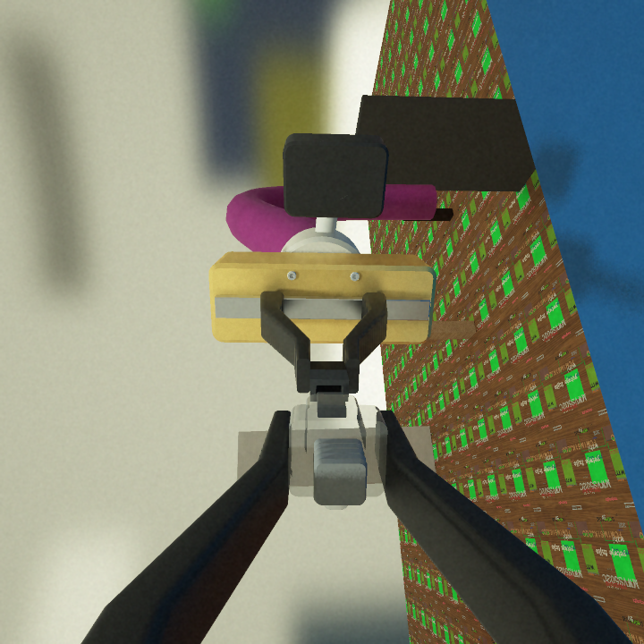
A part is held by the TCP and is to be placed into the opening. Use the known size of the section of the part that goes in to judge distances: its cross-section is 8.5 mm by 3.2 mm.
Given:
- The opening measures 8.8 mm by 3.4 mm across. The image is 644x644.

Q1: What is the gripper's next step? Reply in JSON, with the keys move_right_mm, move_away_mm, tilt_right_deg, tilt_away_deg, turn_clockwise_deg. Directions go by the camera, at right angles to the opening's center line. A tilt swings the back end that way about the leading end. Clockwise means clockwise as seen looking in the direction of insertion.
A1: {"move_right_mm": 0.0, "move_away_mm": 0.0, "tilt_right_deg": 0, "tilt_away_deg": 0, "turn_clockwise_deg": 0}
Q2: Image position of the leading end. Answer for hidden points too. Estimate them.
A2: (330,396)
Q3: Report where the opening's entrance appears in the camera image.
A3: (329,390)
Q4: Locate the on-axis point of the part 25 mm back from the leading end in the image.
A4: (333,427)
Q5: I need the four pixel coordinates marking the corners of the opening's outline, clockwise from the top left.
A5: (316,385), (342,385), (342,395), (316,395)
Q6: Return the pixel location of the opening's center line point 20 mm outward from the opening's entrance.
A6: (331,412)
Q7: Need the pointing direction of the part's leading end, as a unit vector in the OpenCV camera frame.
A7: [-0.02, -0.18, 0.98]
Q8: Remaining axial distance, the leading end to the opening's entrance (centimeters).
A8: 0.6 cm
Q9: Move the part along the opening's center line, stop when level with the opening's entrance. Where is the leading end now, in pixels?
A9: (329,390)
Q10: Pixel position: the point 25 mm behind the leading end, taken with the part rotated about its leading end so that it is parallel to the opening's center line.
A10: (333,427)
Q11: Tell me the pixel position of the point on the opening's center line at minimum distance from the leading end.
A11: (330,396)
